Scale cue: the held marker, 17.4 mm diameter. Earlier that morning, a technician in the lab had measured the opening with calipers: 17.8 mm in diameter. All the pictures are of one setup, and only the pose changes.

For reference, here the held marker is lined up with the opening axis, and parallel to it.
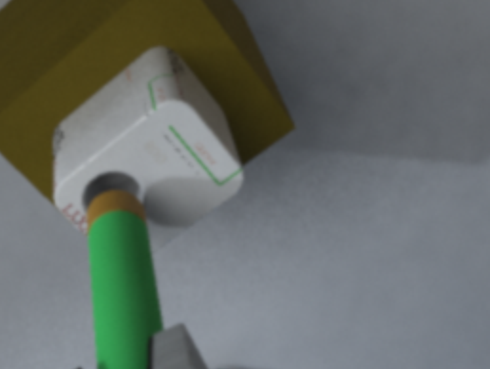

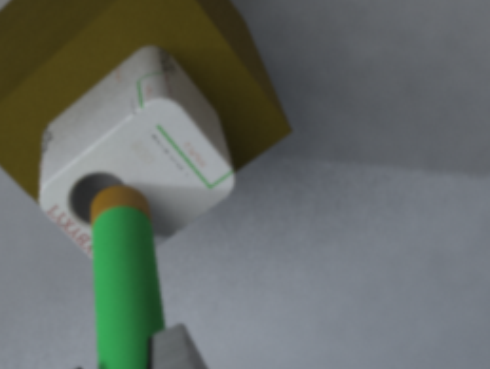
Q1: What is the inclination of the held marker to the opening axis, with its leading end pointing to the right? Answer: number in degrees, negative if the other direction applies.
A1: 0
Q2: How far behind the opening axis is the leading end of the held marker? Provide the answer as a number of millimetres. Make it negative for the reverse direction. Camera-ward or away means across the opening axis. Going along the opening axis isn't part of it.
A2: +2.6
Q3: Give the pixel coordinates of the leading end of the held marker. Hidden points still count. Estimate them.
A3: [120, 209]
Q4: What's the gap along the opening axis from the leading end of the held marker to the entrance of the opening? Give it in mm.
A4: 0.5 mm

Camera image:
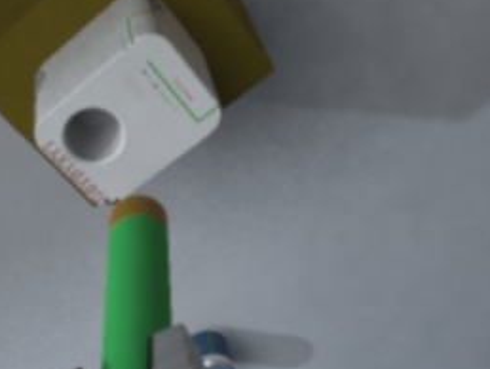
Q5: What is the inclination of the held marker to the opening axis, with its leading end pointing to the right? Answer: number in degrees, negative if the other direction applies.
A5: +5
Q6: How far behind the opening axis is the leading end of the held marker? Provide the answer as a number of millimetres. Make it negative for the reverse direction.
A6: +15.2
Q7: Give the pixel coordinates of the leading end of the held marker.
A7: [138, 219]
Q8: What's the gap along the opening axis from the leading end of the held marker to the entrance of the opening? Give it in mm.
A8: 25.2 mm

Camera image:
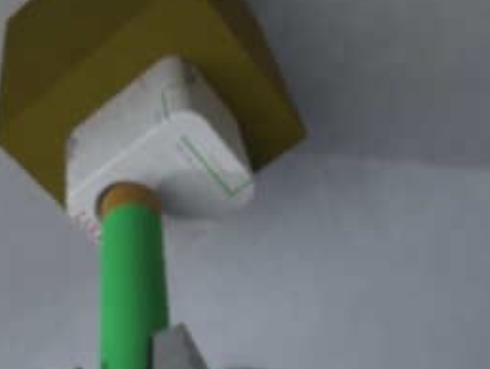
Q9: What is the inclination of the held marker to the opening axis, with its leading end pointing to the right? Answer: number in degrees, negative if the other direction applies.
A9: +2
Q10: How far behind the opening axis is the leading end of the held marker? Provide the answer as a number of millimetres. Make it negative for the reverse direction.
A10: -5.6
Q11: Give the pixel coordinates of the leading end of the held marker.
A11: [131, 206]
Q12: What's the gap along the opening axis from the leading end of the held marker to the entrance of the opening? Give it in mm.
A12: 8.0 mm

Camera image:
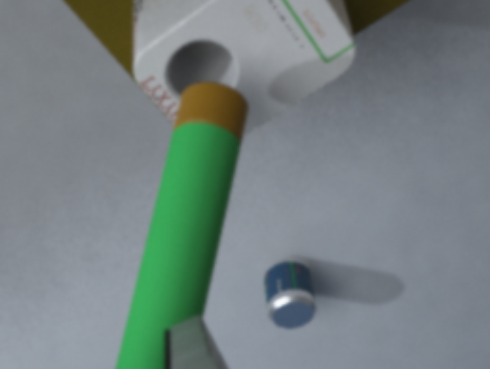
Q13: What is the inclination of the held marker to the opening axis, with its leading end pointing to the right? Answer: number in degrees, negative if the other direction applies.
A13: +16
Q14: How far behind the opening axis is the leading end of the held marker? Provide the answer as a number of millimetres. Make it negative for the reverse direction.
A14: -1.0
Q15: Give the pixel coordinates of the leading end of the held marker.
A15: [215, 100]
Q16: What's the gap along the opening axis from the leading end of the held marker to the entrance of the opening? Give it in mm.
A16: 14.2 mm

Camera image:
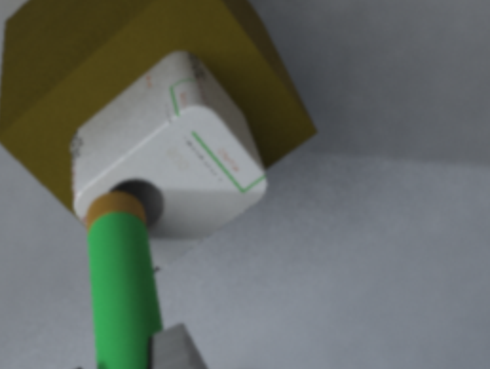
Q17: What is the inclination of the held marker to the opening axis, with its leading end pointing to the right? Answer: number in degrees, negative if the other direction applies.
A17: 0
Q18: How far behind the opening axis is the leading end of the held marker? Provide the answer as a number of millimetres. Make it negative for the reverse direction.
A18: +0.8
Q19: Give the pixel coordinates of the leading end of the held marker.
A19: [115, 215]
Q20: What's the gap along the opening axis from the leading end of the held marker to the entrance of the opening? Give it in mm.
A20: 1.6 mm

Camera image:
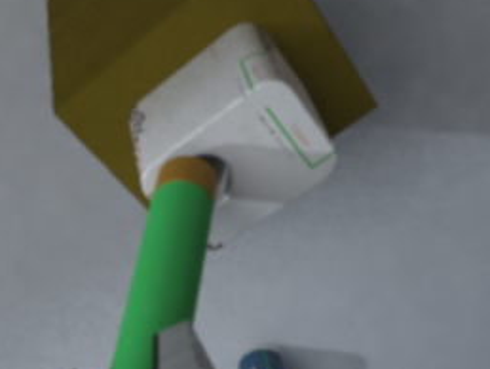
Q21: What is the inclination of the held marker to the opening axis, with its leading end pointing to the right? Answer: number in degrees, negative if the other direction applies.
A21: +17
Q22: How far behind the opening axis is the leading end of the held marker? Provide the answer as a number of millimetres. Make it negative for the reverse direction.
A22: -6.8
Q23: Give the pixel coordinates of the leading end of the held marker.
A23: [187, 178]
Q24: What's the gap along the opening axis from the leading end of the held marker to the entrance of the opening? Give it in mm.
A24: 5.5 mm

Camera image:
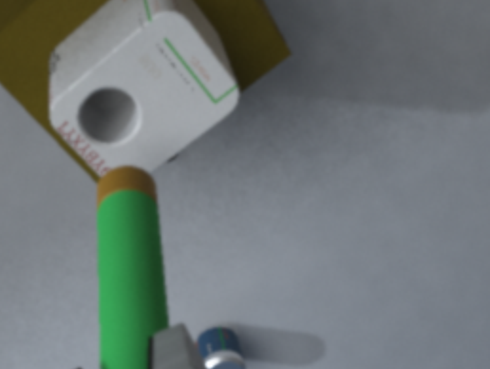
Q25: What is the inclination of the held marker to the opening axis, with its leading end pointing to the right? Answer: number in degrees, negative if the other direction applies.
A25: +3
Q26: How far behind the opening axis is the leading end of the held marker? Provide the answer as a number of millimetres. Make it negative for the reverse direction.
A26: +9.8
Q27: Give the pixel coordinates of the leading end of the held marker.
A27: [126, 188]
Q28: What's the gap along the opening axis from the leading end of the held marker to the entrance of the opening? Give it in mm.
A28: 25.6 mm
